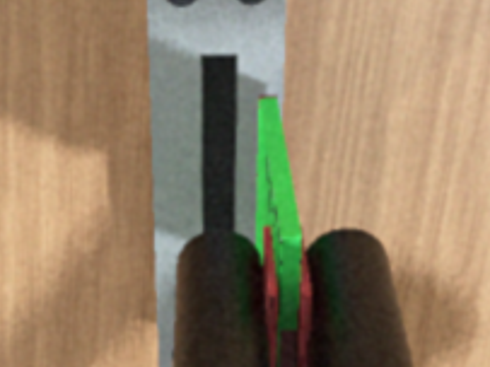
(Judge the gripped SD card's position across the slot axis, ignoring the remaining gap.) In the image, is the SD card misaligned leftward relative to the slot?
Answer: No
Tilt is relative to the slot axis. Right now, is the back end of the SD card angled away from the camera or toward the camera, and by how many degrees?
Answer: Away from the camera, 2 degrees
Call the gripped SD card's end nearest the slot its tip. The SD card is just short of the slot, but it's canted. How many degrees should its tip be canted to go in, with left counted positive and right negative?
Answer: -2°
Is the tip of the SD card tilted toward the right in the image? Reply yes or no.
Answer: no
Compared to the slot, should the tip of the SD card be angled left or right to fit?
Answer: Right.
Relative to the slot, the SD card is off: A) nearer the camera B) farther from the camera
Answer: B
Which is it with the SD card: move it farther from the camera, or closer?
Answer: Move it closer to the camera, 3.4 mm.
